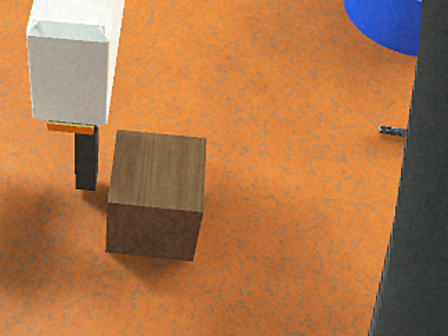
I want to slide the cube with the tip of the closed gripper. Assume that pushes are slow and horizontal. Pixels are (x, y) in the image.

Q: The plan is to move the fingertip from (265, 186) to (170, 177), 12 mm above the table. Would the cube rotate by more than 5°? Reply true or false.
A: true
